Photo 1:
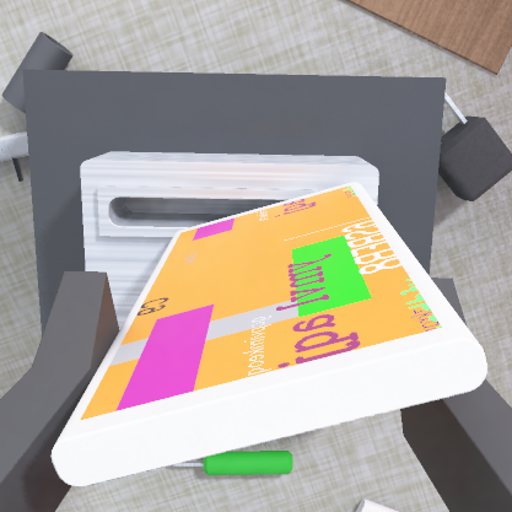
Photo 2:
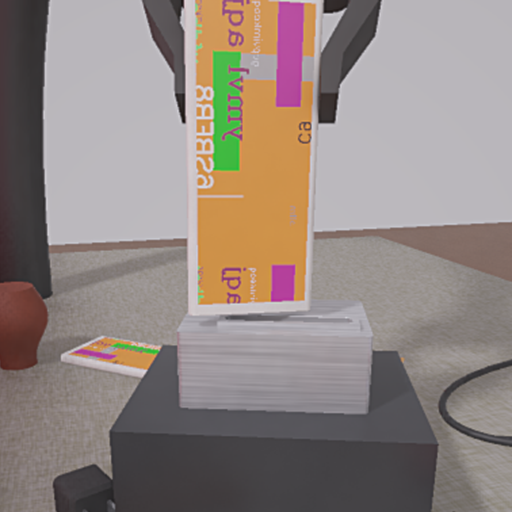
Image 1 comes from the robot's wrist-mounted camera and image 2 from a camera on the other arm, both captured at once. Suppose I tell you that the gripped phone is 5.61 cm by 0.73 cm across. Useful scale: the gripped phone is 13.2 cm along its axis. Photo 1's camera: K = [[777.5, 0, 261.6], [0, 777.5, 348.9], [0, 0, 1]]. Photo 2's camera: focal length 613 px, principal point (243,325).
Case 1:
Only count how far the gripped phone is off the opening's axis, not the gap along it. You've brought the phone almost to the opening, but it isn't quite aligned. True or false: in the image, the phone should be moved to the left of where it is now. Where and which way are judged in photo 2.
False

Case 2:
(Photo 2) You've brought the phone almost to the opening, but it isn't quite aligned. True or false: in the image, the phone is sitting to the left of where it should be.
True

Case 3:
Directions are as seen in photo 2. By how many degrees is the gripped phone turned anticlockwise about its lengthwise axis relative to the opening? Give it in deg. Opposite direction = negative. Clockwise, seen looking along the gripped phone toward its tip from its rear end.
17

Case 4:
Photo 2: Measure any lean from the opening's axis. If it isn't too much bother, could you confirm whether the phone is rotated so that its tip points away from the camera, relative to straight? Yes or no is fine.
No

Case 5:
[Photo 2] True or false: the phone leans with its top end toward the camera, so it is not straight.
False

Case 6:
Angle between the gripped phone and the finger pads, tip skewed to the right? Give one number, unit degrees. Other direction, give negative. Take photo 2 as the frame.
-1

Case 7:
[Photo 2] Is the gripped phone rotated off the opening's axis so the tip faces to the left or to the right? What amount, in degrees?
left, 1°

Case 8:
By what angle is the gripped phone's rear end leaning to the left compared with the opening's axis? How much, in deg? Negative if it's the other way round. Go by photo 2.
-1

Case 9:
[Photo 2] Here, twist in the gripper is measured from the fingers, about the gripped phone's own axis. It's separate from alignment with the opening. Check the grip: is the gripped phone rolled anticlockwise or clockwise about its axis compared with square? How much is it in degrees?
anticlockwise, 17°

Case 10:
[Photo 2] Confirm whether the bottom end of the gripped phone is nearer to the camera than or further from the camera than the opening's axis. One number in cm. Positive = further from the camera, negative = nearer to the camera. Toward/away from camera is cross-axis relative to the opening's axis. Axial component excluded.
0.2

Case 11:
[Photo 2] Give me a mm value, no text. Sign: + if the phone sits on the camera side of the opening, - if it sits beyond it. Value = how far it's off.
-2
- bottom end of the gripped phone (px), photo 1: (268,218)
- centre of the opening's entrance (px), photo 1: (207,213)
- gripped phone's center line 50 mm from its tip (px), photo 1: (267,260)
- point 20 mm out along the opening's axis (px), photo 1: (202,224)
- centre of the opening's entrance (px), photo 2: (288,318)
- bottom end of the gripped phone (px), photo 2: (250,311)
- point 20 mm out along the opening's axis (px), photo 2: (289,275)
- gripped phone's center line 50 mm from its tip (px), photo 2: (252,199)
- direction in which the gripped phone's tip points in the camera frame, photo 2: [-0.01, 0.96, 0.27]
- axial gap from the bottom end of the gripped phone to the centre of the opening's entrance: 0.3 cm
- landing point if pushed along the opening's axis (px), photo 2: (250,317)
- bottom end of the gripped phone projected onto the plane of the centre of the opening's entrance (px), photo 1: (268,217)
